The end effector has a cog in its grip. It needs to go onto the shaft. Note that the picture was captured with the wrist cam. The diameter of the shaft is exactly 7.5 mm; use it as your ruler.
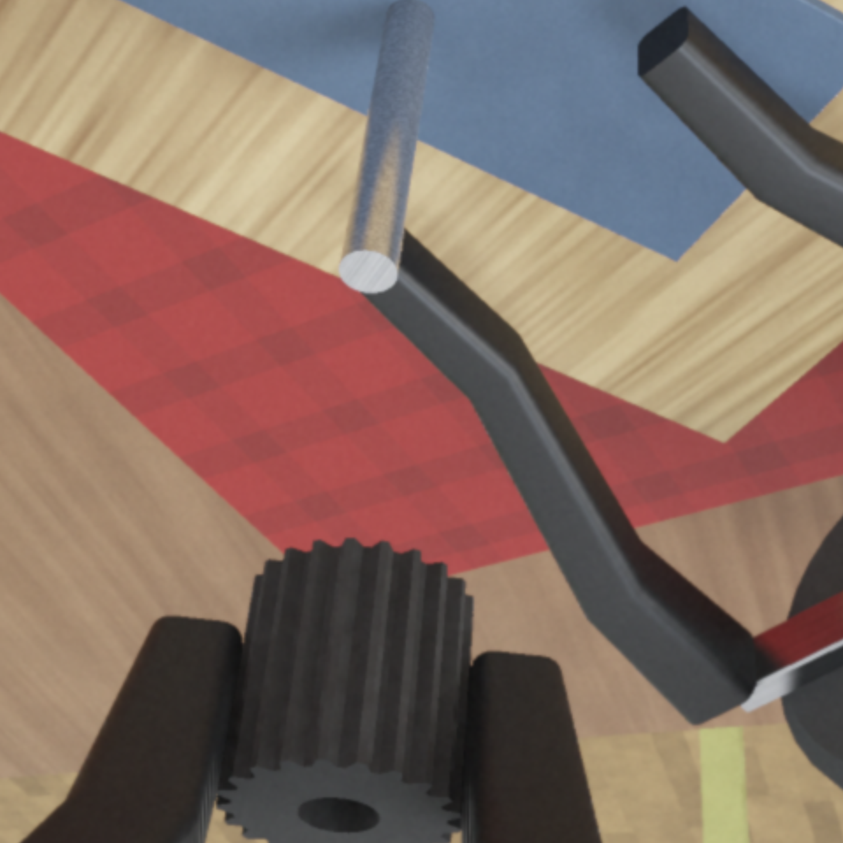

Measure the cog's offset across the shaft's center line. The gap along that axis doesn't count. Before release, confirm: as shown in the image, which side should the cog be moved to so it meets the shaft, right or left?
Left
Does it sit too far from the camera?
No.
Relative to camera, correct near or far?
Far
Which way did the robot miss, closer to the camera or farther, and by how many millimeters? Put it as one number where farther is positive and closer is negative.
-4 mm
